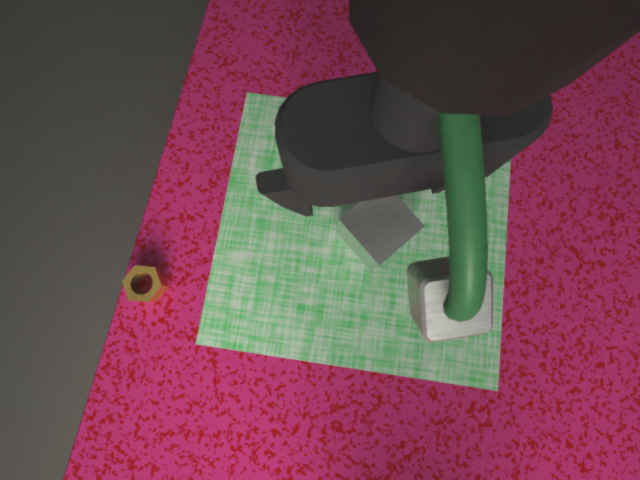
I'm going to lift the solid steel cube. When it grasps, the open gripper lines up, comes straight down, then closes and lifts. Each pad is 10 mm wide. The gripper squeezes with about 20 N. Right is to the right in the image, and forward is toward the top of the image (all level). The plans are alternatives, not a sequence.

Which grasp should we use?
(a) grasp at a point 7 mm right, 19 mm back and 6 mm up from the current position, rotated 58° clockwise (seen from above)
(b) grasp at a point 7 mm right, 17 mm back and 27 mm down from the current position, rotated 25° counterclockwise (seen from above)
(b)

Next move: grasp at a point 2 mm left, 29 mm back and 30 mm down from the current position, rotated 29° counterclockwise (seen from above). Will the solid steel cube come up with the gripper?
Yes.

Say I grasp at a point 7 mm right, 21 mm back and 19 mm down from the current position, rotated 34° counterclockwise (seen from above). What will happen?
It's held firmly, and lifts cleanly.

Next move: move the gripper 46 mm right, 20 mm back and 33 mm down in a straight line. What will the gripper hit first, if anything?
The solid steel cube

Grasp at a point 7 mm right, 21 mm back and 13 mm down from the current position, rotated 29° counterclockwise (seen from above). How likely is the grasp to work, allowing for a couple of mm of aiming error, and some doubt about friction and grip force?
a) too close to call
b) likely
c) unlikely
b

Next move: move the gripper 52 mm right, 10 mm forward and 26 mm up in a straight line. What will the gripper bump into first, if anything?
Nothing

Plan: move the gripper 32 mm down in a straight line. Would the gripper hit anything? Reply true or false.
false

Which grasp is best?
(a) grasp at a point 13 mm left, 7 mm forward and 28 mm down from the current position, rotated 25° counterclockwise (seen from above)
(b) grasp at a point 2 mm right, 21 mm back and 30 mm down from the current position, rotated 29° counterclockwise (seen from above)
(b)

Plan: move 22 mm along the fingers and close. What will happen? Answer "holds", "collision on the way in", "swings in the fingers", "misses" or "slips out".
slips out

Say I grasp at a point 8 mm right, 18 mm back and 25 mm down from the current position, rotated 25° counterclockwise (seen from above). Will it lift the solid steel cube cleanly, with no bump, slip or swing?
Yes.
